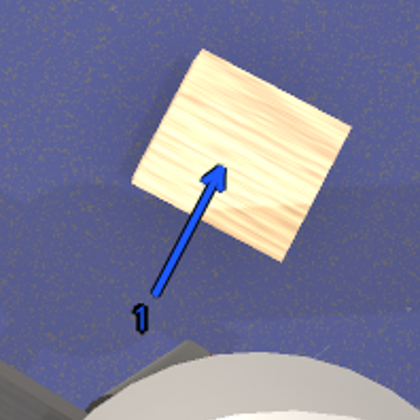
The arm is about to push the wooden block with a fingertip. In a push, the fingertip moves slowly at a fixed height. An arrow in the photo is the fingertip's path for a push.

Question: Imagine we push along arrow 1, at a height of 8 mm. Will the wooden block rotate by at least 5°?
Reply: No

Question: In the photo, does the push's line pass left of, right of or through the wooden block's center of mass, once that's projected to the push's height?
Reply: Through it

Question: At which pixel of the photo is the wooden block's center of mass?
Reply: (233, 153)

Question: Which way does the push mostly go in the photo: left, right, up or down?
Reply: up

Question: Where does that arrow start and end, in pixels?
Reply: From (155, 293) to (220, 169)
